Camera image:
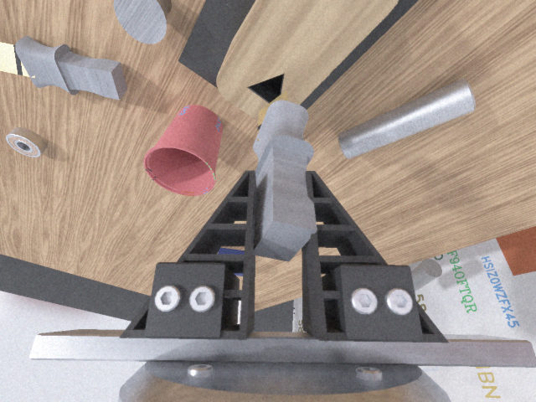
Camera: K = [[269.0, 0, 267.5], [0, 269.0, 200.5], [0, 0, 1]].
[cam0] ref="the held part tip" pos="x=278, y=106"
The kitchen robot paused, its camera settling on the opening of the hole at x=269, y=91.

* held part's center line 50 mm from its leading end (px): x=280, y=182
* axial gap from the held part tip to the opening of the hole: 7.5 mm
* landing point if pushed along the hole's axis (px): x=279, y=97
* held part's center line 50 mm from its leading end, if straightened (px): x=268, y=186
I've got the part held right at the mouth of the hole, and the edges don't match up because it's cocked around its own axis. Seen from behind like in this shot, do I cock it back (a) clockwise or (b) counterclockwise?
a
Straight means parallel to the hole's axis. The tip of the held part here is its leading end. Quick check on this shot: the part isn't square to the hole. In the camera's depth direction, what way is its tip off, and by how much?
Away from the camera, 3.3°
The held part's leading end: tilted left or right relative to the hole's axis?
left
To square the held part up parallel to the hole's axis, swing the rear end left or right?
left
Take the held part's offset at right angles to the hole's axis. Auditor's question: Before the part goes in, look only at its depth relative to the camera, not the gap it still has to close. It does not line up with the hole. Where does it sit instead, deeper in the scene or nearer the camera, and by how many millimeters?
Deeper in the scene, 2.7 mm
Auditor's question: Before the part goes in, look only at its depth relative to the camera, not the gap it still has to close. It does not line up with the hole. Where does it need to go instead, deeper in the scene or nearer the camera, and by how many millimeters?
Nearer the camera, 2.7 mm
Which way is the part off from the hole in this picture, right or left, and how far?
Right, 5.4 mm
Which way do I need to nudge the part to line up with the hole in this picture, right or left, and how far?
Left, 5.4 mm
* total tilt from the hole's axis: 5.8°
